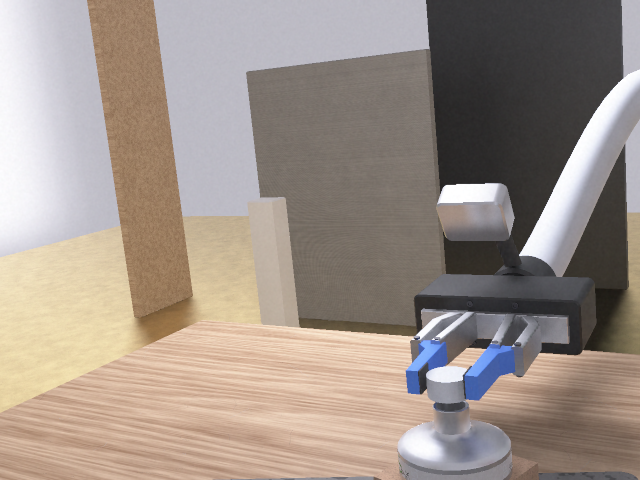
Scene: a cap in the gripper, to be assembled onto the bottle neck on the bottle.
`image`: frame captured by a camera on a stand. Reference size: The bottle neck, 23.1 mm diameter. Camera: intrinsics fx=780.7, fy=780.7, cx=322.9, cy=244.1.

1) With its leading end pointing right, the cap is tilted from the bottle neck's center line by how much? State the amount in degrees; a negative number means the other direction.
0
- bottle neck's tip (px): (450, 405)
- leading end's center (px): (449, 394)
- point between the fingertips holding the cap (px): (441, 385)
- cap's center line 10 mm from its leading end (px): (448, 380)
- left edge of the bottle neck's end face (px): (433, 405)
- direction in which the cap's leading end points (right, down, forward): [0.10, 0.98, 0.19]
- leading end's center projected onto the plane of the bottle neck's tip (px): (450, 404)
